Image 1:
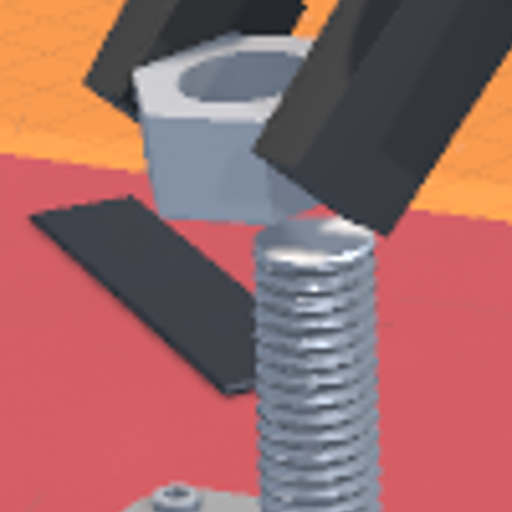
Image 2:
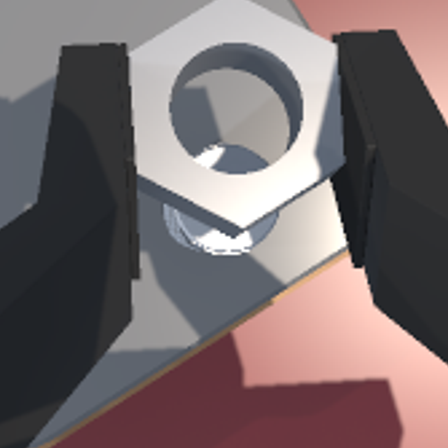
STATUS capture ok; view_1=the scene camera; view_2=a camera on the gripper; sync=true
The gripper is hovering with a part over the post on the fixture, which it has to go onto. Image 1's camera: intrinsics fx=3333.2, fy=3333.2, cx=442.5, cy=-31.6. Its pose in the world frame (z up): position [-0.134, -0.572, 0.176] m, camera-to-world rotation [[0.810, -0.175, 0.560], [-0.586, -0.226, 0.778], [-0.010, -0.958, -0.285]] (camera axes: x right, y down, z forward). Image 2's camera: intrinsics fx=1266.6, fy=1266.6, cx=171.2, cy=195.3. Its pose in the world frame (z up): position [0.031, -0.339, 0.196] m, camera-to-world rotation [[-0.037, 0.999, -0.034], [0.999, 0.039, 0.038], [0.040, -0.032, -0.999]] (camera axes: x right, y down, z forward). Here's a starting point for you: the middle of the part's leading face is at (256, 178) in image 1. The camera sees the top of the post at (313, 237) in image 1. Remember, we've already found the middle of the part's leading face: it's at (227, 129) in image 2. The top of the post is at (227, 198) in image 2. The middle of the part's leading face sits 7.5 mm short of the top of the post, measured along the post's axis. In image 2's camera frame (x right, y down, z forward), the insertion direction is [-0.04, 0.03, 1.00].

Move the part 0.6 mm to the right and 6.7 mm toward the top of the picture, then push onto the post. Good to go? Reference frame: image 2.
No. That move goes the wrong way. Tilt the part's rear end 6° toward the bottom of the picture, pivoting on its leading end. Move the part 0.6 mm to the right and 6.7 mm toward the bottom of the picture. Then guide it straight on.
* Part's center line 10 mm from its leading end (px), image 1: (244, 78)
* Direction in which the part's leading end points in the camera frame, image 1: [0.09, 0.93, 0.35]
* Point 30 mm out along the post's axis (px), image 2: (258, 187)
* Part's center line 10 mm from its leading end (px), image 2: (236, 108)
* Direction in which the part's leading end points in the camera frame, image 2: [-0.04, 0.14, 0.99]
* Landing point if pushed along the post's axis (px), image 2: (221, 135)
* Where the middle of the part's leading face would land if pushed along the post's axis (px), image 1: (258, 255)

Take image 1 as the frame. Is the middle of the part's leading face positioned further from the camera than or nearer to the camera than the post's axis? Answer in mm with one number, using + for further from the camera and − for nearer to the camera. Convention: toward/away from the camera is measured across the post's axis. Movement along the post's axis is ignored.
-4.3

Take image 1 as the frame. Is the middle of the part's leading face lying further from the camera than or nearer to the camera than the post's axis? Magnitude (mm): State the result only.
4.3 mm nearer
